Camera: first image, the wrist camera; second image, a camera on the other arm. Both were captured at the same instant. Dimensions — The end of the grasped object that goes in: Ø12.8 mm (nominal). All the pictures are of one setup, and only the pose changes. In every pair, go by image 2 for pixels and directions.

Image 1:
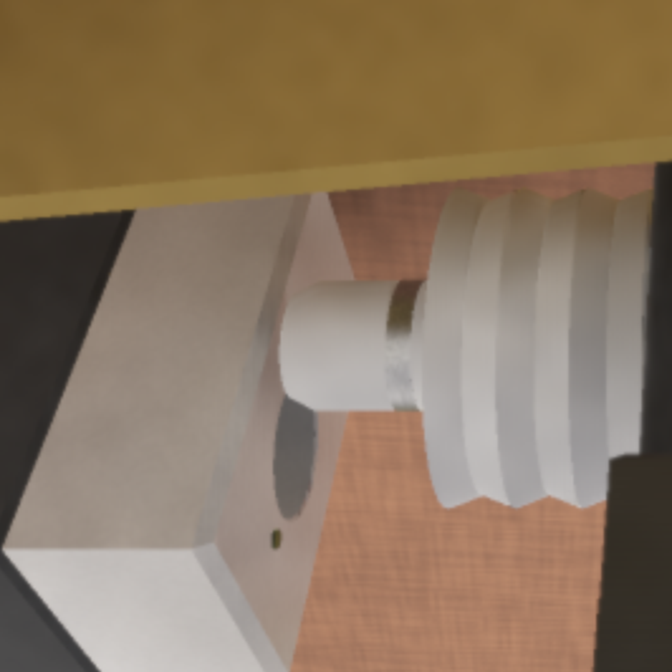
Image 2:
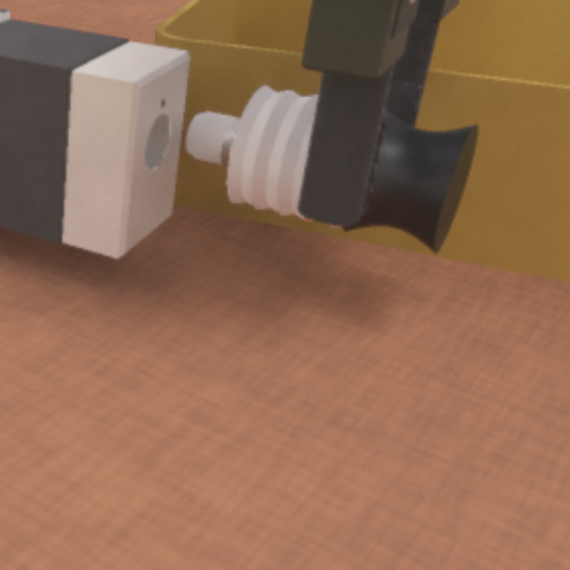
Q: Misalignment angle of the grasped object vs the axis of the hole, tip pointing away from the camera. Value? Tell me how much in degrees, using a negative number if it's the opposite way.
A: 0
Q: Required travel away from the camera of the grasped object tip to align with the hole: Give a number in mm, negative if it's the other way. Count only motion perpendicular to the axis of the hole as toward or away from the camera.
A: -15.7
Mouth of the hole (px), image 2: (158, 141)
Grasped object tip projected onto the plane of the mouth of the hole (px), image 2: (183, 131)
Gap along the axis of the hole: 3.2 mm

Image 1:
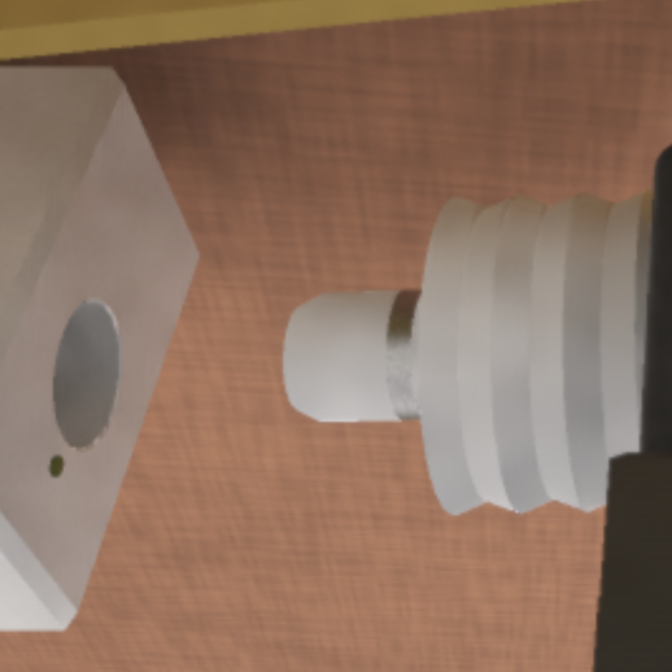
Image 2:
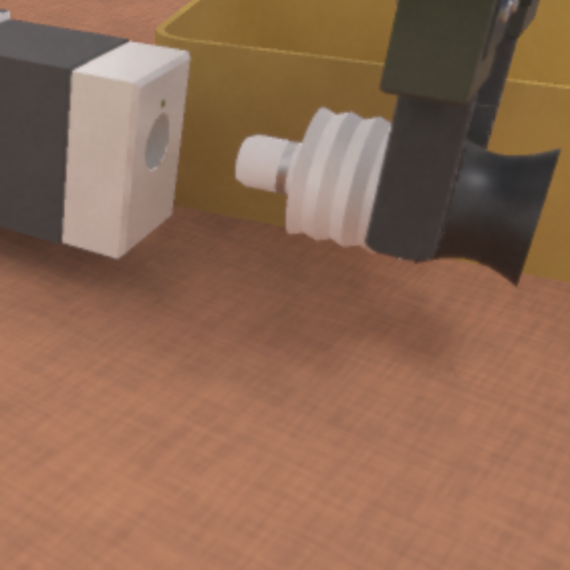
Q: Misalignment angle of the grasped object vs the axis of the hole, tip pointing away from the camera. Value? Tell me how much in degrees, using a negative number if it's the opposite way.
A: -3
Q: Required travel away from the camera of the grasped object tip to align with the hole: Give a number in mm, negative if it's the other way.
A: -2.3
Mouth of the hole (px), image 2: (158, 141)
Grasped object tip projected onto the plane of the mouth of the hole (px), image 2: (162, 140)
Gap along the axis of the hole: 21.8 mm
